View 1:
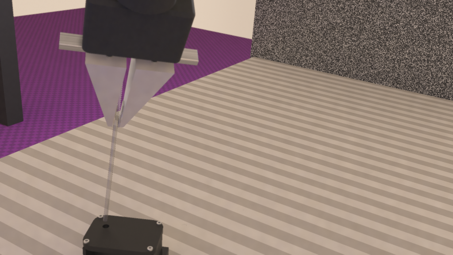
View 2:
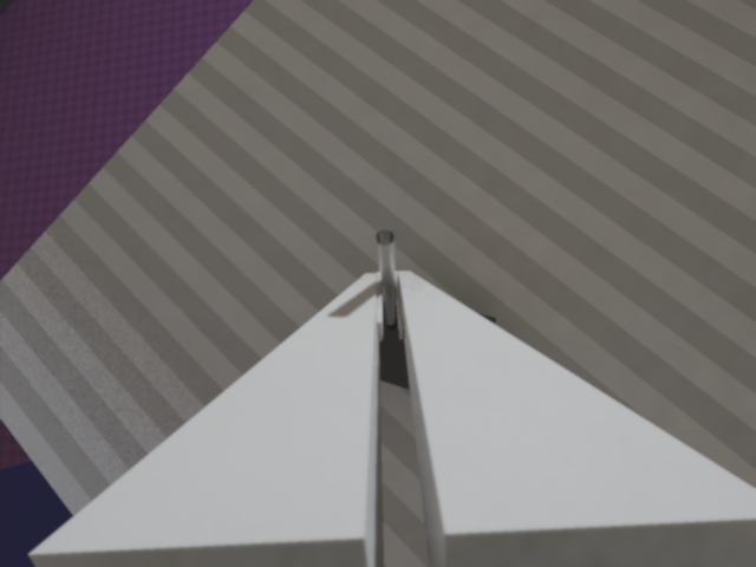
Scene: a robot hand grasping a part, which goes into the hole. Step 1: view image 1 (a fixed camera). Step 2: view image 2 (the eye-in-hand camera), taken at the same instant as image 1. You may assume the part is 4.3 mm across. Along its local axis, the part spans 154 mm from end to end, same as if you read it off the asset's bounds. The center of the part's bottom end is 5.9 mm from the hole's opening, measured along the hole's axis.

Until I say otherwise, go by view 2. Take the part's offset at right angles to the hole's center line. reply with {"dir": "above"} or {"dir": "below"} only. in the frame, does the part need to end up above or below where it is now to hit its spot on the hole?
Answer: {"dir": "below"}

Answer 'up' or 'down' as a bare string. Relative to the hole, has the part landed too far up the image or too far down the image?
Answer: up

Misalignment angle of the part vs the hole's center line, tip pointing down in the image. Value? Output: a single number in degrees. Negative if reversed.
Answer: +3

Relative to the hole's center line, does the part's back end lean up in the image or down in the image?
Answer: up

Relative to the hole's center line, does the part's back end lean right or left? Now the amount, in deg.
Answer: right, 6 deg

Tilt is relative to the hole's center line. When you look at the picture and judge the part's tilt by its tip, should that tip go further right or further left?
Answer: The tip should go further right.
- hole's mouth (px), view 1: (105, 226)
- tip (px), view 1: (105, 220)
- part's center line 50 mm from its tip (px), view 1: (110, 176)
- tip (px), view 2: (390, 321)
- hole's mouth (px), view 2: (392, 324)
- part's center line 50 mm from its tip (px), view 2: (389, 308)
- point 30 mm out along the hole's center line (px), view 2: (386, 322)
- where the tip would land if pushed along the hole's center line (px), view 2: (391, 322)
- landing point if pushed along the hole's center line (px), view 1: (105, 225)

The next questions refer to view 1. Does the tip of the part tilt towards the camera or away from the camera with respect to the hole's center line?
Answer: towards

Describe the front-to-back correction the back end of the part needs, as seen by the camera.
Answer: Leaning toward the camera

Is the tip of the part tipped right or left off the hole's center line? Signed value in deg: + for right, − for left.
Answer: -6
